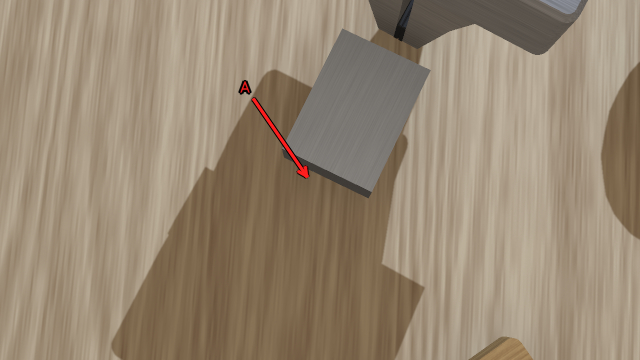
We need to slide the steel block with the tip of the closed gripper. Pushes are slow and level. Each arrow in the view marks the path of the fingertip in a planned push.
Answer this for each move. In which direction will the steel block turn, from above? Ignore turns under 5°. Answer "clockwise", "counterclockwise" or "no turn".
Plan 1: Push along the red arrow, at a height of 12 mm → counterclockwise
